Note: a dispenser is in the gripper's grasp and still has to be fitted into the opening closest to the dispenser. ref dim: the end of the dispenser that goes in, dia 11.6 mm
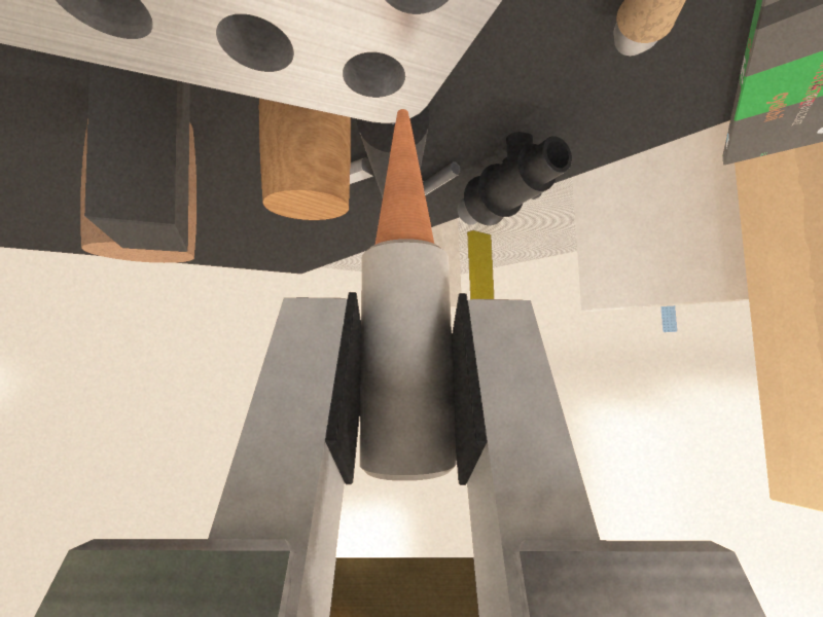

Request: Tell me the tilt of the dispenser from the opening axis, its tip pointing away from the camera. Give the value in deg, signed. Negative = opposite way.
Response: 7
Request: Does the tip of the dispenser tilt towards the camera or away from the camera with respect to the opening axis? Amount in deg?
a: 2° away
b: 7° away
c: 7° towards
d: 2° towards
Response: b
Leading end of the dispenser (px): (402, 113)
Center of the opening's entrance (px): (374, 76)
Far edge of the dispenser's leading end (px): (402, 117)
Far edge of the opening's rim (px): (376, 97)
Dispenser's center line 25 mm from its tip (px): (404, 228)
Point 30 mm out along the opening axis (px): (378, 219)
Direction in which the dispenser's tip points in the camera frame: [-0.02, -0.98, 0.20]
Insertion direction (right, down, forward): [-0.03, -1.00, 0.07]
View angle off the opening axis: 53°
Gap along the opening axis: 8.1 mm
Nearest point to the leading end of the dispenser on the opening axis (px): (375, 114)
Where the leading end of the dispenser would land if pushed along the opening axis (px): (401, 75)
